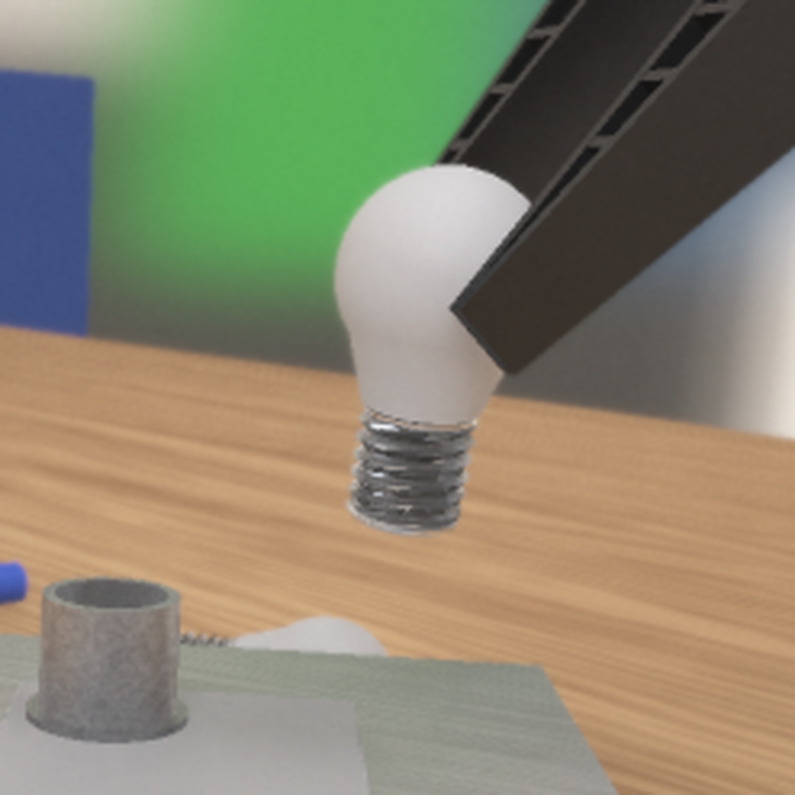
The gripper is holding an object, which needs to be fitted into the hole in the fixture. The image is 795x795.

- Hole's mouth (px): [111, 593]
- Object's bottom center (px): [401, 516]
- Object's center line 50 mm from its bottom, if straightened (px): [432, 163]
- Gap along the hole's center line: 13.5 mm
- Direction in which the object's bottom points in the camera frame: [-0.08, 0.90, 0.42]
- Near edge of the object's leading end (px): [404, 535]
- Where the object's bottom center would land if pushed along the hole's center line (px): [393, 605]
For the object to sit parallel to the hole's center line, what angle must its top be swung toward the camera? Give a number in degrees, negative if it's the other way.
-9
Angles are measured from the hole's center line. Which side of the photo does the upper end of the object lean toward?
The right.
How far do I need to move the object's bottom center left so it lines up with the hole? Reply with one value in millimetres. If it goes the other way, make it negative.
42.2
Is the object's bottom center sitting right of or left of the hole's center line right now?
Right
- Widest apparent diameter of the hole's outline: 116 px
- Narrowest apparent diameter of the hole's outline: 29 px
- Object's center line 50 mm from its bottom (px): [460, 168]
